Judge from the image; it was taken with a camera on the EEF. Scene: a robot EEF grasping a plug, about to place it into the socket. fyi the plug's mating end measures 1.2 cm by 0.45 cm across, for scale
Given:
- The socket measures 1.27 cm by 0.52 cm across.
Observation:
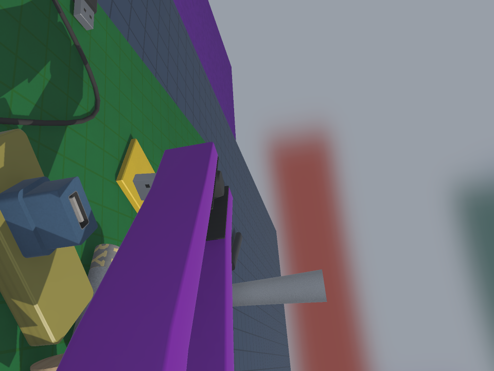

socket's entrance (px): (79, 210)
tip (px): (138, 187)
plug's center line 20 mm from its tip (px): (182, 185)
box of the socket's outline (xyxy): [68, 191, 88, 229]
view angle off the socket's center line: 56°
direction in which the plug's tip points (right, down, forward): [-0.99, 0.05, 0.12]
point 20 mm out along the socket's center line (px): (131, 202)
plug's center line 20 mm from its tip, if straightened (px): (181, 180)
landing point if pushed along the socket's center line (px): (120, 190)

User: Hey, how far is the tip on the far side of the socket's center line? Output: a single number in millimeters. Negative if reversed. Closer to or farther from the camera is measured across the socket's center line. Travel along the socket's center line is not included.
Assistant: 31.9

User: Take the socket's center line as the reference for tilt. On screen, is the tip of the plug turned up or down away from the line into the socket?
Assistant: up

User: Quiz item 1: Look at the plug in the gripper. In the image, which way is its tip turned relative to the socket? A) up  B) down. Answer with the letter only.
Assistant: A

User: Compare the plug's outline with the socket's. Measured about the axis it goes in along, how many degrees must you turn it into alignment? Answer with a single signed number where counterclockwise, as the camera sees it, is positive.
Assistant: -21 degrees

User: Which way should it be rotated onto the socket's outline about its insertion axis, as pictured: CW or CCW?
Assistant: CW

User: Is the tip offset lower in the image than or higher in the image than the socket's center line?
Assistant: higher

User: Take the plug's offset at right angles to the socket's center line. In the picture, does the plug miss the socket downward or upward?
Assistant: It misses upward in the picture.

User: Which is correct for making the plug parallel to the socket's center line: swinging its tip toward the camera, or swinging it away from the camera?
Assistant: away
